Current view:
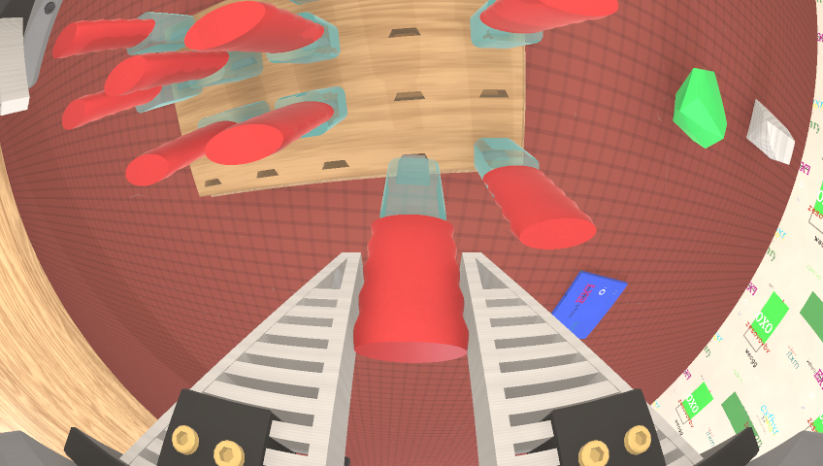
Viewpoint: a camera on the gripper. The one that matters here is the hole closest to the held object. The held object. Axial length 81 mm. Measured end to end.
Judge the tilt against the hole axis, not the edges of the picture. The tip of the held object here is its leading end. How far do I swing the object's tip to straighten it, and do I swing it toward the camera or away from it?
8°, away from the camera
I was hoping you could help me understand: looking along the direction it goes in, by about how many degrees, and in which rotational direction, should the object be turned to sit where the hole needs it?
6° counterclockwise
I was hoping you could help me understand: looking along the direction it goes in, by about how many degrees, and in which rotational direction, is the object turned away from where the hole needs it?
6° clockwise
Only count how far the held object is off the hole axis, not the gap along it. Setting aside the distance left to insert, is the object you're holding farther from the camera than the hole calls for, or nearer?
Nearer
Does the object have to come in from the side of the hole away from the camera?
No
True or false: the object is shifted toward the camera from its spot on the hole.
True
